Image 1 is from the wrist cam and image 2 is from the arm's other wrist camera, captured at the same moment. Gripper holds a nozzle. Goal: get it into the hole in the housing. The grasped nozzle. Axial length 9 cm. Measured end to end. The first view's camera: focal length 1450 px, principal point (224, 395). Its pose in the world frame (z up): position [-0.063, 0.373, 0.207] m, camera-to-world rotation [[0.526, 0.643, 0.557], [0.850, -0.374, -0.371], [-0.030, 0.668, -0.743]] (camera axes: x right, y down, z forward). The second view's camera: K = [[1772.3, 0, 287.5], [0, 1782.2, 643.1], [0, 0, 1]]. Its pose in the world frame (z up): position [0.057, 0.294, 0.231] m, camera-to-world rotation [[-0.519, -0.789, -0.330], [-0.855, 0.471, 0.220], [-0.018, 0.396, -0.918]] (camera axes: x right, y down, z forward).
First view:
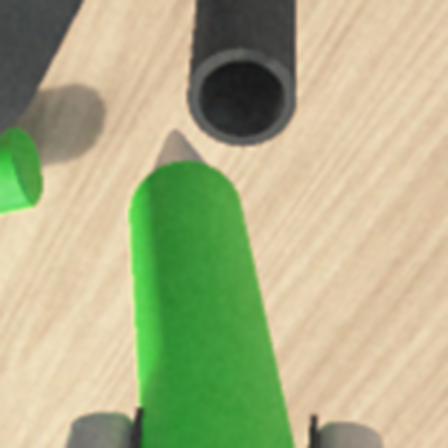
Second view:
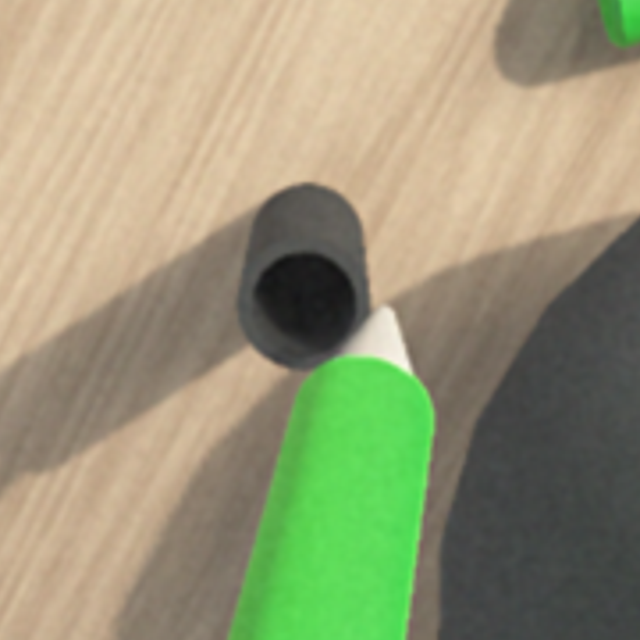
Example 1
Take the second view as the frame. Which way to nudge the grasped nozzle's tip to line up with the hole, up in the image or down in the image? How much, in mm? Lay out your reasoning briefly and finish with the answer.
Tip at (383, 316), hole at (304, 304)
Gap along the axis ≈ 8.5 mm
Pushed straight in, it lands at (381, 298)
Its miss has a component of 6.5 px up in the image
Scale that way ≈ 9.09 px/mm
Offset = 6.5 / 9.09 = 0.7 mm
Final answer: Down, 0.7 mm
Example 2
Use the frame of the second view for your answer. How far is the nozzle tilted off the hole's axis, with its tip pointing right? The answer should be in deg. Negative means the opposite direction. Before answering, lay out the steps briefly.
Tip at (383, 316)
50 mm back along its center line: (332, 563)
If it were straight, that would be at (403, 459)
The difference has a component of 68.3 px left
At about 12.35 px/mm, that's 68.3 / 12.35 = 5.5 mm
Its rear end leans asin(5.5 / 50) = 6° that way, so its tip points right
Final answer: 6
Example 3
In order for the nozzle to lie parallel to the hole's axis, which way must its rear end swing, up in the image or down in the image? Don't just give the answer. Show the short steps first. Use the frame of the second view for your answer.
Tip at (383, 316)
50 mm back along its center line: (332, 563)
If it were straight, that would be at (403, 459)
The difference has a component of 108.8 px down in the image
At about 11.76 px/mm, that's 108.8 / 11.76 = 9.3 mm
Its rear end leans asin(9.3 / 50) = 11° that way, so its tip points up in the image
Final answer: Up
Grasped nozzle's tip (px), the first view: (175, 137)
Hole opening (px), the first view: (241, 99)
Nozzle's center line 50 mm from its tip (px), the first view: (200, 321)
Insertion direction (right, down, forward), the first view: [0.03, -0.67, 0.74]
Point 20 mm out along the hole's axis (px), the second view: (302, 349)
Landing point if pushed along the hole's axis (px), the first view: (178, 103)
